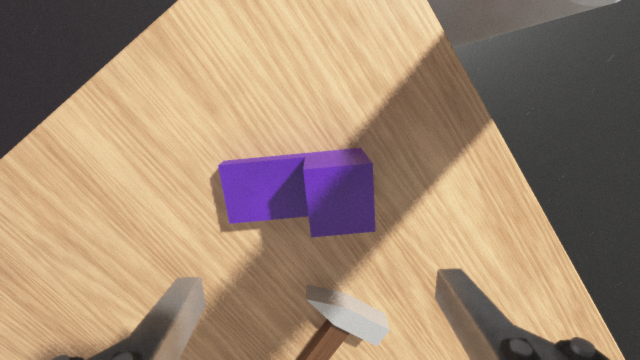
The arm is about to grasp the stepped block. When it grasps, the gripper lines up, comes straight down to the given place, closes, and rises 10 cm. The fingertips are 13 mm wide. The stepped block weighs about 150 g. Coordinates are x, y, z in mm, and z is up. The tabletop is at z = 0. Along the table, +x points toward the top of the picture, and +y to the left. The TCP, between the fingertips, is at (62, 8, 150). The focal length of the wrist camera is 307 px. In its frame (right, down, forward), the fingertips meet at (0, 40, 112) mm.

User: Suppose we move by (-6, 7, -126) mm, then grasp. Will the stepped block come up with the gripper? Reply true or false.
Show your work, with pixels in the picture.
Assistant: Open fingertips: (251, 193) and (363, 189)
Their height above the table: 24 mm
Way in: a finger hits the stepped block at (370, 194).
Answer: false

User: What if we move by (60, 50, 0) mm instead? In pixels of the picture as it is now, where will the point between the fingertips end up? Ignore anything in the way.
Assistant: (156, 123)

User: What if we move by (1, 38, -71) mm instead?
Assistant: (252, 211)

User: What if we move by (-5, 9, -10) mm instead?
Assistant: (296, 283)
